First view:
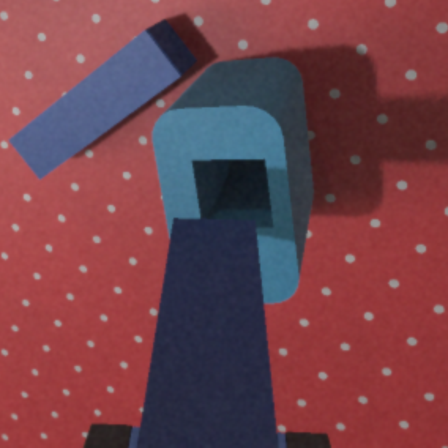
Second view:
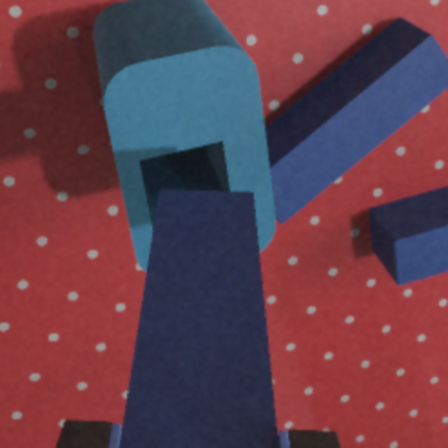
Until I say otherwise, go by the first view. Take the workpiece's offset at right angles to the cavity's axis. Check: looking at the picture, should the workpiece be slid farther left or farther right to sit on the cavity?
Farther left

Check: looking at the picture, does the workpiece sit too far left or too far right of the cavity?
Too far right

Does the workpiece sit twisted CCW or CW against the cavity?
It sits twisted 9° CW.

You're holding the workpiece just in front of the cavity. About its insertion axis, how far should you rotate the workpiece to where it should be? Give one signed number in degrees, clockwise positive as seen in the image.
-9°

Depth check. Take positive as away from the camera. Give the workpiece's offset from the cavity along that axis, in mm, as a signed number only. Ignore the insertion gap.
+4

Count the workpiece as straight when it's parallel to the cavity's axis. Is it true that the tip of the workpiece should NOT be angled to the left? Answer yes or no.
yes

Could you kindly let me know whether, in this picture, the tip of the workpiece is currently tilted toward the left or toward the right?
The tip is tilted toward the left.
